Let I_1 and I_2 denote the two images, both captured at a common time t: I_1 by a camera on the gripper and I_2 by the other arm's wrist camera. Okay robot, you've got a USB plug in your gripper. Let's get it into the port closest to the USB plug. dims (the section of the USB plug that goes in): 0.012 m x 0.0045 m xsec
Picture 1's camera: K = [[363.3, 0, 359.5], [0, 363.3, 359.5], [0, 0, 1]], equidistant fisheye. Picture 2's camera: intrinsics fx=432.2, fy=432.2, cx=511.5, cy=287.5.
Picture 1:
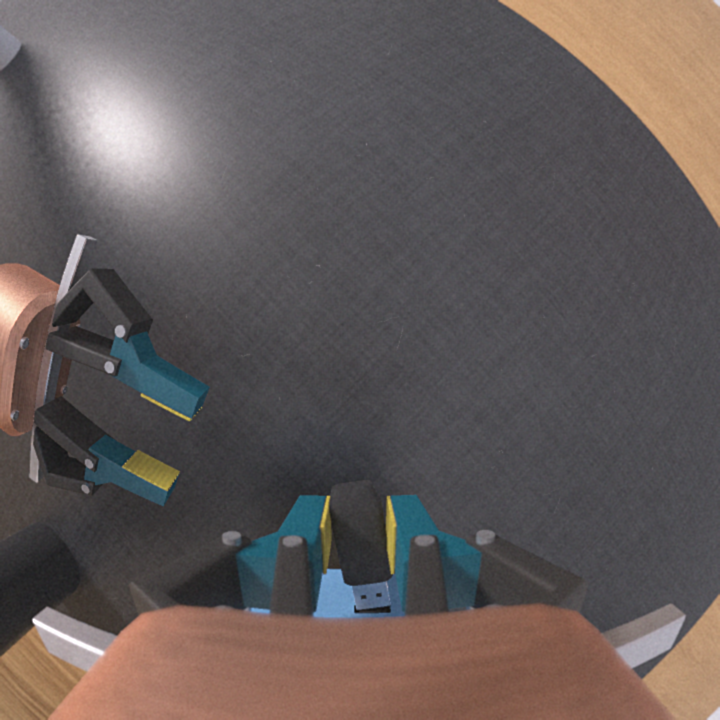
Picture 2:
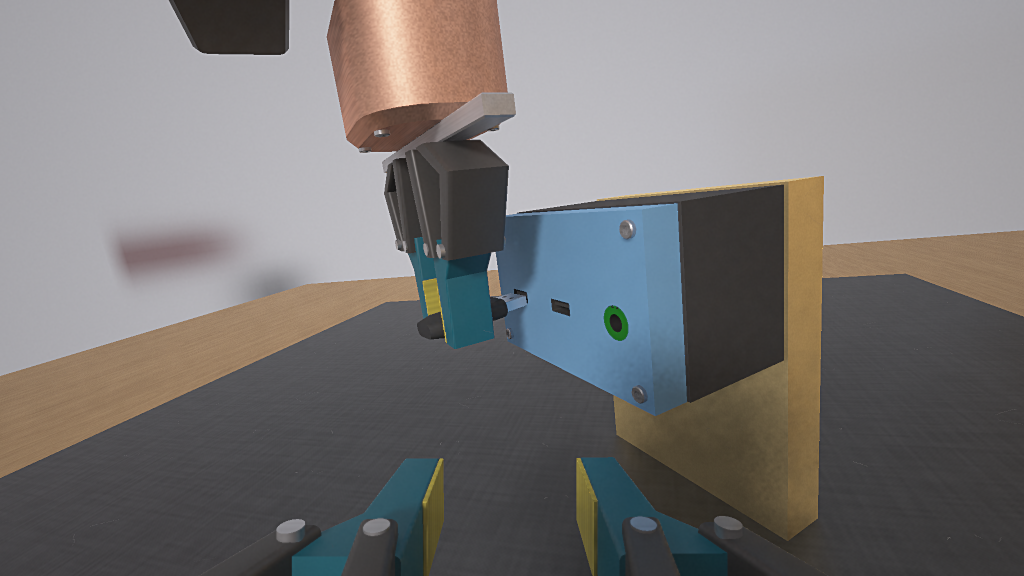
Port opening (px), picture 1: [372, 608]
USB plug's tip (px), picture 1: [373, 604]
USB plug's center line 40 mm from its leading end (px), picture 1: [355, 506]
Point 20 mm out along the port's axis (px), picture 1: [373, 564]
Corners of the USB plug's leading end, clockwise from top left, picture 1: [356, 603], [389, 598], [390, 605], [356, 610]
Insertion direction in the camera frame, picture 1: [0.00, 1.00, 0.01]
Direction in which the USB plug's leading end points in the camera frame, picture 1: [0.15, 0.99, -0.02]
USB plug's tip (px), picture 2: [518, 298]
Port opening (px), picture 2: [520, 295]
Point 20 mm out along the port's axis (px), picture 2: [480, 305]
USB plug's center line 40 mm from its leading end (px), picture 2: [441, 325]
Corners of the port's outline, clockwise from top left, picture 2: [513, 288], [526, 292], [528, 303], [514, 299]
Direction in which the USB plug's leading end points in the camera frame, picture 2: [0.79, -0.25, 0.55]
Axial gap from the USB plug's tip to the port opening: 1 mm
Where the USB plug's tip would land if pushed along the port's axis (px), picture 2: [520, 298]
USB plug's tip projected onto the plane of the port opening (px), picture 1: [373, 606]
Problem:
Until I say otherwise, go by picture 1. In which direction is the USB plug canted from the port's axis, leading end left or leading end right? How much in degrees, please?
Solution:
Right, 9 degrees
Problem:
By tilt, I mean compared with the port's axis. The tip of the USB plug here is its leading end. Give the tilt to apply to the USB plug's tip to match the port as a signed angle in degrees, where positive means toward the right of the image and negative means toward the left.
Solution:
-9°
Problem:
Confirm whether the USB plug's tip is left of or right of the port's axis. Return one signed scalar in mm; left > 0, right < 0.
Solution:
0
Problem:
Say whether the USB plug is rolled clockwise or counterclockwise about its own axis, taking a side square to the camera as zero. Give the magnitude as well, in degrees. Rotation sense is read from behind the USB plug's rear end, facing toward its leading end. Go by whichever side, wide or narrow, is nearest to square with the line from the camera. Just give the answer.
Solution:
Clockwise, 4 degrees
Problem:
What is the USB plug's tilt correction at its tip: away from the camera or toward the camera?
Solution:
The tip needs 2° away from the camera.
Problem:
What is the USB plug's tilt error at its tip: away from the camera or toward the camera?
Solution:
The tip is off by 2° toward the camera.
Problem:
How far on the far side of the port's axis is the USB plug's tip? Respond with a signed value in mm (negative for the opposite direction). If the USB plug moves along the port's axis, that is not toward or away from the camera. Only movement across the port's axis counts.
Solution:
+1
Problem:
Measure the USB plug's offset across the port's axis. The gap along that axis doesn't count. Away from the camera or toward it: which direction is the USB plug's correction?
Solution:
Toward the camera.
